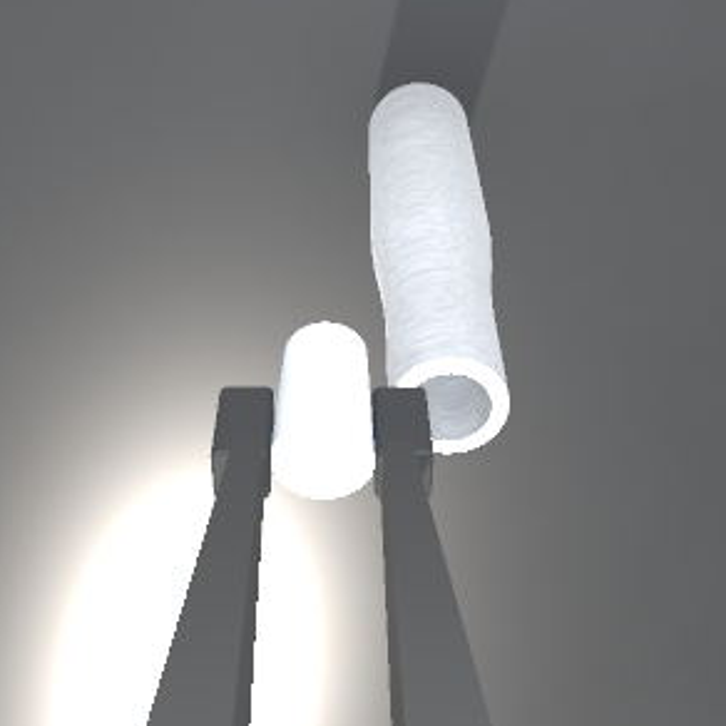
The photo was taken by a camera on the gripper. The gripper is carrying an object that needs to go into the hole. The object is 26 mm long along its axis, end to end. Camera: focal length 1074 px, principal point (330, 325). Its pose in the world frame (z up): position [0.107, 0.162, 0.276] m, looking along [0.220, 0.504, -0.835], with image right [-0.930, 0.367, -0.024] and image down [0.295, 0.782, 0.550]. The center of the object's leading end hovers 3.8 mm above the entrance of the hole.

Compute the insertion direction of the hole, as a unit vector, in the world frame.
[0.00, 0.00, -1.00]
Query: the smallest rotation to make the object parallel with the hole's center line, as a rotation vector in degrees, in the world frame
[3, -1, 0]
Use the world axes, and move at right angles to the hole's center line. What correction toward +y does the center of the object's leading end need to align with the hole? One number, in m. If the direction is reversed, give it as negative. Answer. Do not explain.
0.021
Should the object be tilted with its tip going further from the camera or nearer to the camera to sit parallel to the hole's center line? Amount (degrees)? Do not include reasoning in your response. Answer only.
3° further
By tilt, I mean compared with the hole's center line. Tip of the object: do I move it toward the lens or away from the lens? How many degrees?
Away from the lens, 3°
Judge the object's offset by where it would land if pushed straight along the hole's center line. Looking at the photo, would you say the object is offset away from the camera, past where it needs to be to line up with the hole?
No
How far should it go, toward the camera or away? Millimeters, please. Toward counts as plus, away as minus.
-15 mm
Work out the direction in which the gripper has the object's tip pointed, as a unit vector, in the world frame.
[-0.01, -0.05, -1.00]
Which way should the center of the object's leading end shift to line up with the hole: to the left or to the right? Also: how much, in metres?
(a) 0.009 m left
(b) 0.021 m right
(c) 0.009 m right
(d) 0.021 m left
b
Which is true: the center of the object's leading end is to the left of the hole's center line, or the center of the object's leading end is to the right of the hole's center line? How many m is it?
0.021 m left
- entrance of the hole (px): (449, 408)
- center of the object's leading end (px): (325, 355)
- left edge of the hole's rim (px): (406, 409)
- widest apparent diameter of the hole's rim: 86 px
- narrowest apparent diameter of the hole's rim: 67 px
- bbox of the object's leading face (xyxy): [284, 322, 366, 387]
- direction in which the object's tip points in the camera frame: [0.02, -0.59, 0.81]
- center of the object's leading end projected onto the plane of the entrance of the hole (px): (326, 343)
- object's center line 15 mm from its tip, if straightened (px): (323, 410)
